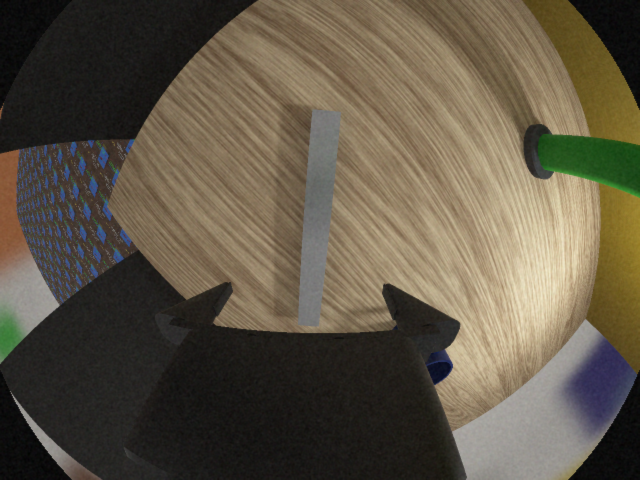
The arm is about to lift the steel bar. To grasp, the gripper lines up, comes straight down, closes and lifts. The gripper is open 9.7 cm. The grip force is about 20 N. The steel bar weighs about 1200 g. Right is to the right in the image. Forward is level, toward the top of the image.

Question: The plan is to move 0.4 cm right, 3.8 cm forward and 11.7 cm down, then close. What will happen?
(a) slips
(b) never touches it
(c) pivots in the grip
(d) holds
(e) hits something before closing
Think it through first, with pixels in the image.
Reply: Open fingertips: [271, 198] and [361, 197]
Their height above the table: 1.1 cm
Way in: clear.
The fingers overlap it by 1.0 cm from their tips.
Width at the pads: 2.8 cm
Once gripped, the pads press on it about 5° from head-on.
Weight: about 1200 g
Center of mass: [316, 231], 3.9 cm horizontally from the middle of where it's gripped
That's more twist than the pads can resist.
Answer: c
